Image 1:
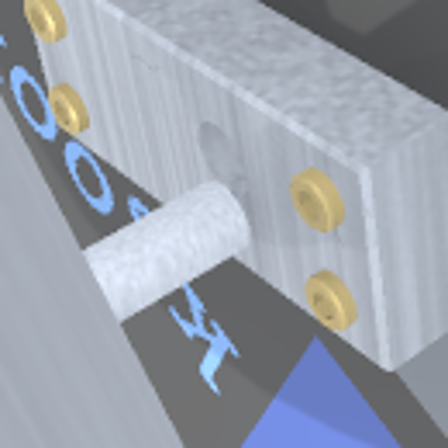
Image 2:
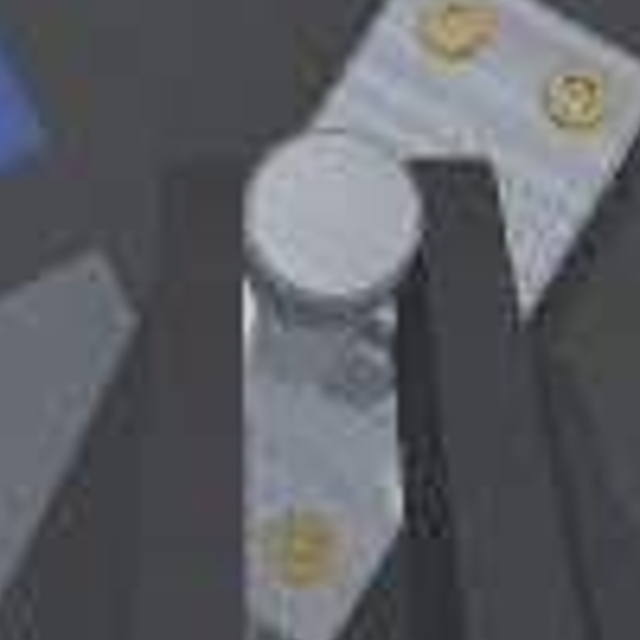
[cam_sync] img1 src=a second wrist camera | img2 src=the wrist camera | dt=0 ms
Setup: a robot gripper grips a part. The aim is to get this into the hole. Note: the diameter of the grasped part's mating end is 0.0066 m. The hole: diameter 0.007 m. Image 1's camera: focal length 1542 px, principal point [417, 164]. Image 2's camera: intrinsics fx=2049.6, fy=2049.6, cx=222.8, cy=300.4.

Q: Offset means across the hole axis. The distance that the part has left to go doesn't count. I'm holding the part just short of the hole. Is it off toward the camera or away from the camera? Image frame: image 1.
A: It's off away from the camera.
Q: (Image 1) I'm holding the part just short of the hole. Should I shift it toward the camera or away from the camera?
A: I should shift it toward the camera.
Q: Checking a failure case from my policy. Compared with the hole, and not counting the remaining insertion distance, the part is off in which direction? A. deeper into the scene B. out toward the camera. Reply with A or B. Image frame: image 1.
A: A
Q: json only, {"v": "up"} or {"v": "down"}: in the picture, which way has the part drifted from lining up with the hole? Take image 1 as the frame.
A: {"v": "down"}
